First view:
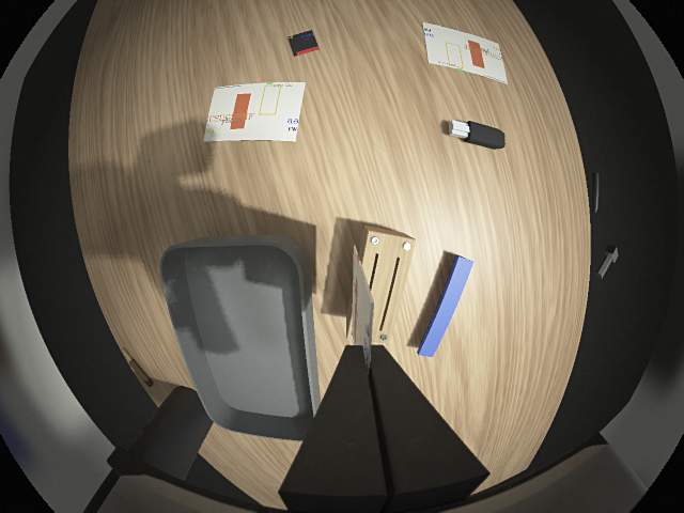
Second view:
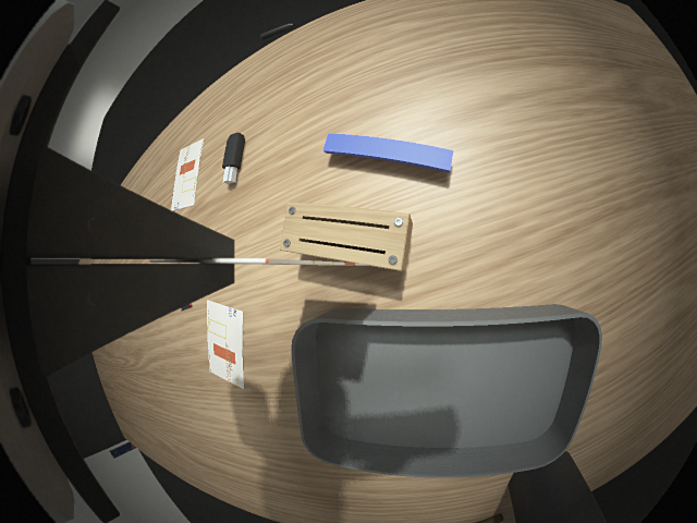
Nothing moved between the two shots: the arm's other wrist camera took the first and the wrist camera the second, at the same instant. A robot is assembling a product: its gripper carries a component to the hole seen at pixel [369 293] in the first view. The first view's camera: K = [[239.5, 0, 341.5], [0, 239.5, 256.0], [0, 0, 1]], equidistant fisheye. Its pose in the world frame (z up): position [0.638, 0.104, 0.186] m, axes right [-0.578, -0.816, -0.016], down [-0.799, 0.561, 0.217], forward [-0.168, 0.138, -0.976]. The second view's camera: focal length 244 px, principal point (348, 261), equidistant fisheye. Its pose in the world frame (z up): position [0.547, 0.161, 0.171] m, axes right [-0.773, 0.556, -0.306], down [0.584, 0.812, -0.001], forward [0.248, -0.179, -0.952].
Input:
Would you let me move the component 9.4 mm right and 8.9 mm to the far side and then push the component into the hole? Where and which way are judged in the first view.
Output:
Not yet. Roll the component 9° clockwise, as seen from its back end. Then make that move, and guide it straight in.
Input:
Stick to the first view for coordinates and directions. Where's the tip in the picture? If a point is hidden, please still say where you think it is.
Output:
(353, 288)
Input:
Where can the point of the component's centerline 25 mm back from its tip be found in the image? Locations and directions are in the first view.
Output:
(355, 304)
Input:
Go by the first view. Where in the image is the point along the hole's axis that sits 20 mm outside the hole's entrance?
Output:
(372, 305)
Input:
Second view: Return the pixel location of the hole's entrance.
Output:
(339, 245)
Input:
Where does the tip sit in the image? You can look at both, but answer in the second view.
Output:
(322, 264)
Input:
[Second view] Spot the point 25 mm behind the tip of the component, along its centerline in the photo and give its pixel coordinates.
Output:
(300, 263)
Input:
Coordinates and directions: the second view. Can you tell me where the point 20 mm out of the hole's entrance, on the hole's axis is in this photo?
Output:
(326, 243)
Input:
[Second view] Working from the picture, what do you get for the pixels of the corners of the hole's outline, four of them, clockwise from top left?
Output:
(299, 238), (384, 250), (384, 254), (299, 241)
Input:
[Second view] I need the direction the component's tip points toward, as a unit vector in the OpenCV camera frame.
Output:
[0.31, 0.02, 0.95]
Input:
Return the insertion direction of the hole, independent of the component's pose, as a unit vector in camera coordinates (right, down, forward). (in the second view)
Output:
[0.31, 0.00, 0.95]
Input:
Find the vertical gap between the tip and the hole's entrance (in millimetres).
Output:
9.1
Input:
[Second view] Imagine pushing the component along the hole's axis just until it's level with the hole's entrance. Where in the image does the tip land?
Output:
(328, 264)
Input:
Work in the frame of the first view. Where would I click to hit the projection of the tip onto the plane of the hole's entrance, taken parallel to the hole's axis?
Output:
(353, 283)
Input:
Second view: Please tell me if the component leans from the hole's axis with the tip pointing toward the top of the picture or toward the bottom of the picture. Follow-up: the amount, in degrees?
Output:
1° down
